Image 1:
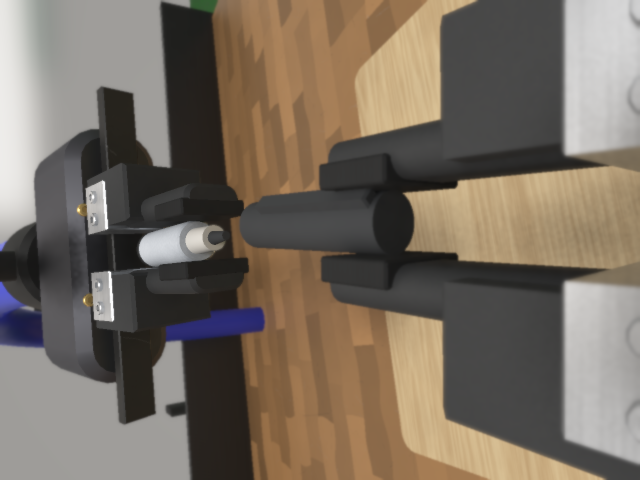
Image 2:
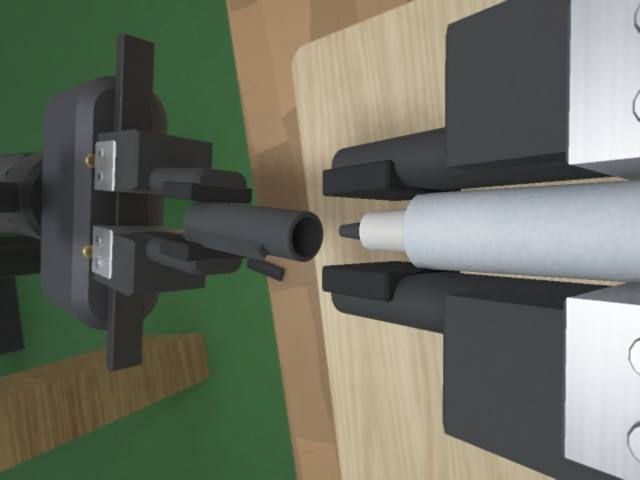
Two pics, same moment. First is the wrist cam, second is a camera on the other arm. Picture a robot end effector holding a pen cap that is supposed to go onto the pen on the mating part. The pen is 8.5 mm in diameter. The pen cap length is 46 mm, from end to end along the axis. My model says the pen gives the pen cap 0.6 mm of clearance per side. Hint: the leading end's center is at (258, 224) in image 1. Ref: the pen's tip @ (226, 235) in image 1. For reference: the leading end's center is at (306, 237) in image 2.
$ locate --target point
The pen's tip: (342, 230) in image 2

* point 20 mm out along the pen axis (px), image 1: (264, 227)
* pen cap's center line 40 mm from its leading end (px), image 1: (369, 222)
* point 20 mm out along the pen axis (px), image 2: (279, 230)
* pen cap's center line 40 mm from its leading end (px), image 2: (213, 221)
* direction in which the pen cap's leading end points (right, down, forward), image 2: [0.73, 0.12, -0.68]
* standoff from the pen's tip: 13.3 mm
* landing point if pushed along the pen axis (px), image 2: (350, 237)
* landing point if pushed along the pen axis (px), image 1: (234, 230)
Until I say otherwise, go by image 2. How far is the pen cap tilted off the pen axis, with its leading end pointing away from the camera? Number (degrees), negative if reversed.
0
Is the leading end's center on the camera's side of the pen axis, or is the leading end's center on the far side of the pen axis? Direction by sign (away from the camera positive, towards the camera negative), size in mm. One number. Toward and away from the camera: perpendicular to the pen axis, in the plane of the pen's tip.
2.8
